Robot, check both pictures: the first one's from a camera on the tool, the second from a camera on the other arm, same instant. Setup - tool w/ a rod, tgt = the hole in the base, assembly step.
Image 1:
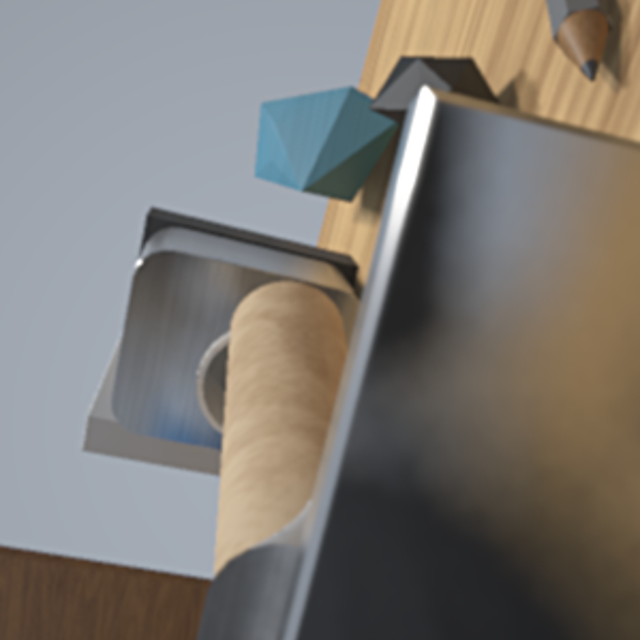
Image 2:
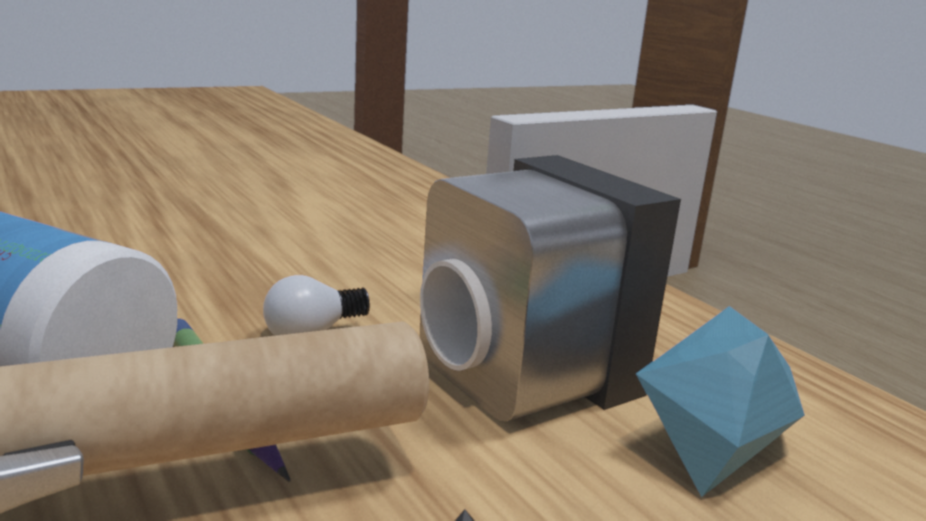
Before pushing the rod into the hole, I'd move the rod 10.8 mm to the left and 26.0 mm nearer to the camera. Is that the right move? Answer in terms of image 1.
Not yet. That move goes the wrong way. Swing the rod's tail end 4° to the right and 11° nearer to the camera, pivoting on its tip. Move the rod 10.8 mm to the left and 26.0 mm further from the camera. Then slide it straight in.
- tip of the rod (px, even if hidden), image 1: [286, 330]
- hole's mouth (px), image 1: [258, 388]
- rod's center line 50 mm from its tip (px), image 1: [293, 439]
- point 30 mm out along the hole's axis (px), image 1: [263, 426]
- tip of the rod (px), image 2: [414, 370]
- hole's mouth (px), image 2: [448, 315]
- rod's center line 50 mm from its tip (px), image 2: [239, 394]
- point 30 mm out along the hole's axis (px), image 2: [370, 332]
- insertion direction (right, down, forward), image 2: [0.83, -0.14, 0.54]
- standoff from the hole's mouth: 30.4 mm
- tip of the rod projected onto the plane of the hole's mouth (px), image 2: [496, 349]
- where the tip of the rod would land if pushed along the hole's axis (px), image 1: [279, 301]
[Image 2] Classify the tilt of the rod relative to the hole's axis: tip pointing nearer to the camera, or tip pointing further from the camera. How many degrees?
nearer, 10°
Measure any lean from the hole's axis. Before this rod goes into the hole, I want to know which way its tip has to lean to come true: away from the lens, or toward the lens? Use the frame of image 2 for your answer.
Away from the lens
